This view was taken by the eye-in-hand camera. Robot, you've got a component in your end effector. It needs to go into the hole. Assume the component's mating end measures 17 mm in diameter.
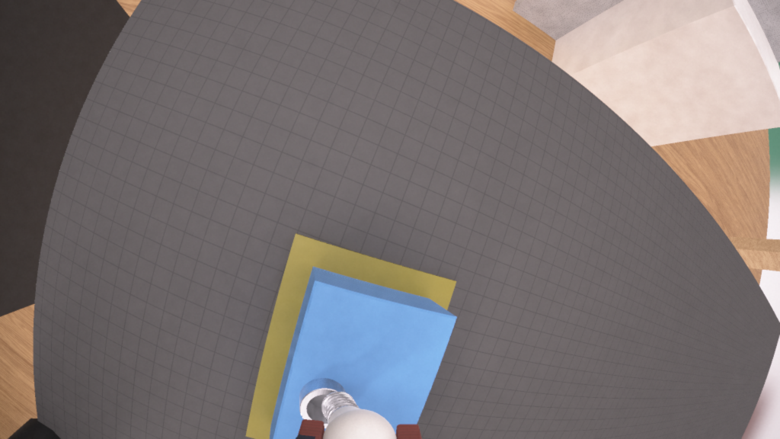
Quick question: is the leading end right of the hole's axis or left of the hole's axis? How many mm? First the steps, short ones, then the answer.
Leading end at (337, 405), hole at (324, 409)
Gap along the axis ≈ 2.2 mm
Pushed straight in, it lands at (336, 402)
Its miss has a component of 13.2 px right
Scale that way ≈ 1.98 px/mm
Offset = 13.2 / 1.98 = 6.7 mm
So: Right, 6.7 mm
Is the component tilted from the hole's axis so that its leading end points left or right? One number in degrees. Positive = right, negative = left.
-9
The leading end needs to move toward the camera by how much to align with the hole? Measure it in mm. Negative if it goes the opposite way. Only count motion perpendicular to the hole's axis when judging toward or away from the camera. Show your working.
Leading end at (337, 405), hole at (324, 409)
Gap along the axis ≈ 2.2 mm
Pushed straight in, it lands at (336, 402)
Its miss has a component of 5.3 px toward the camera
Scale that way ≈ 1.61 px/mm
Offset = 5.3 / 1.61 = 3.3 mm
So: -3.3
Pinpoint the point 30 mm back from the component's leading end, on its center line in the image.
(355, 436)
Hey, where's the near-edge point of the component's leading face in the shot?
(335, 392)
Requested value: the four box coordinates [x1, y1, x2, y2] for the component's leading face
[322, 391, 352, 417]
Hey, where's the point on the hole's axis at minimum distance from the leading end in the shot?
(325, 411)
